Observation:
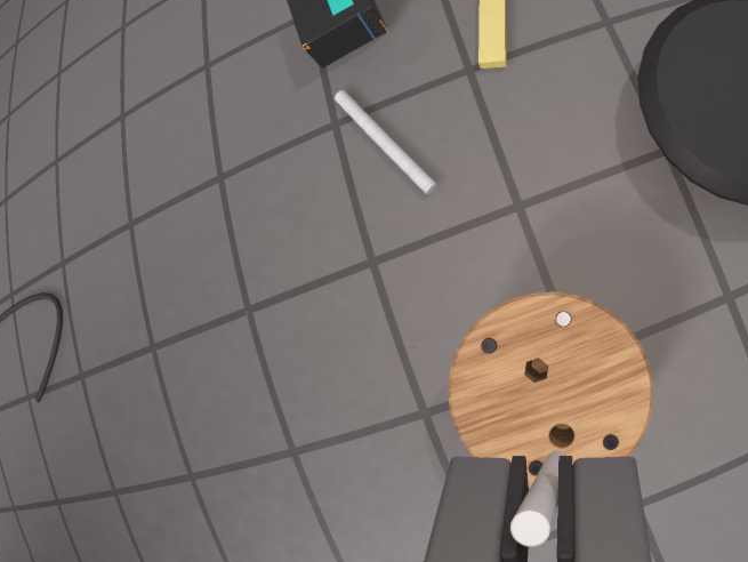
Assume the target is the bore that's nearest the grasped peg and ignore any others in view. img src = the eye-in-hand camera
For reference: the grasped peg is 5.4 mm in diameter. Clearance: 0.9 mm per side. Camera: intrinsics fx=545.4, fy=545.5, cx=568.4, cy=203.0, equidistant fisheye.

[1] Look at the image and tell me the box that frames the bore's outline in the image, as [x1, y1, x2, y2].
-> [549, 423, 574, 447]

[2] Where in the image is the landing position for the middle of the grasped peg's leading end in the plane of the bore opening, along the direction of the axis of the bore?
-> (560, 435)

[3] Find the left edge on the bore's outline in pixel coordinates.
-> (549, 435)

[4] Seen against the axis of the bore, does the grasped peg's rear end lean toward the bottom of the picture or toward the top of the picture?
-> Up

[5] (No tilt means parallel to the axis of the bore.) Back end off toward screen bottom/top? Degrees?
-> Toward screen top, 5.4°

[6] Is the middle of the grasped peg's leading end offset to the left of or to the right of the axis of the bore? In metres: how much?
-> Left, 0.0004 m

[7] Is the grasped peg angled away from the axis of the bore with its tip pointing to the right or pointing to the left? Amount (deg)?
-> Right, 2.1 degrees

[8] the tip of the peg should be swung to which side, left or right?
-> left

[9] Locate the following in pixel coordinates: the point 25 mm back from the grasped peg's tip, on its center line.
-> (549, 482)

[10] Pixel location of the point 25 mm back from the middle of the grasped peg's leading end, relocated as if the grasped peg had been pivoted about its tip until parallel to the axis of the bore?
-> (554, 493)

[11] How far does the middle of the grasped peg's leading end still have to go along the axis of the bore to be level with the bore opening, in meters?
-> Unclear when looking along the axis: probably 0.0190 to 0.0360 m. A look from the side would settle it.

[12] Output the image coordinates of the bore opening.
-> (561, 435)

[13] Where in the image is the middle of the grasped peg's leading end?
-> (557, 461)
